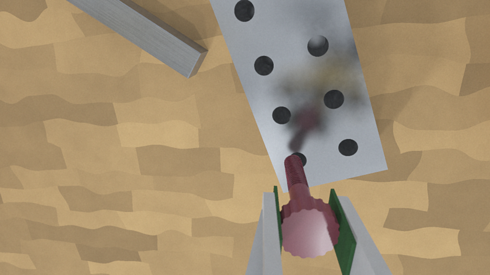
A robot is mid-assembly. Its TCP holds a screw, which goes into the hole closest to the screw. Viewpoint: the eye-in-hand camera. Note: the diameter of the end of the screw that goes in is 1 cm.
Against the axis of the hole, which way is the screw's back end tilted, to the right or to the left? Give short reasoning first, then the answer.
Tip at (292, 162)
50 mm back along its center line: (305, 218)
If it were straight, that would be at (286, 215)
The difference has a component of 18.7 px to the right
At about 2.47 px/mm, that's 18.7 / 2.47 = 7.6 mm
Its back end leans asin(7.6 / 50) = 9° that way, so its tip points to the left
Answer: Right
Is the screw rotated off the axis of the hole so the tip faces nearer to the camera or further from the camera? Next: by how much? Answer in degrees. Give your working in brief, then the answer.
Tip at (292, 162)
50 mm back along its center line: (305, 218)
If it were straight, that would be at (286, 215)
The difference has a component of 1.3 px further from the camera
At about 2.01 px/mm, that's 1.3 / 2.01 = 0.6 mm
Its back end leans asin(0.6 / 50) = 1° that way, so its tip points nearer to the camera
Answer: Nearer, 1°
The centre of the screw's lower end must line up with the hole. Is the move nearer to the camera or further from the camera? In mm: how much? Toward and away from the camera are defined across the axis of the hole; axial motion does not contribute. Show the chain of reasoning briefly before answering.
Tip at (292, 162), hole at (297, 160)
Gap along the axis ≈ 11.1 mm
Pushed straight in, it lands at (293, 154)
Its miss has a component of 6.1 px nearer to the camera
Scale that way ≈ 1.51 px/mm
Offset = 6.1 / 1.51 = 4.0 mm
Answer: Further, 4.0 mm
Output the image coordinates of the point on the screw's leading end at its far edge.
(291, 169)
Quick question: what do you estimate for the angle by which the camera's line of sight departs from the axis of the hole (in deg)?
26°
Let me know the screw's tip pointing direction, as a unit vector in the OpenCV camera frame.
[0.04, -0.39, 0.92]
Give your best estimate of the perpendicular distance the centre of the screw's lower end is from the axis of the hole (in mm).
4.8 mm
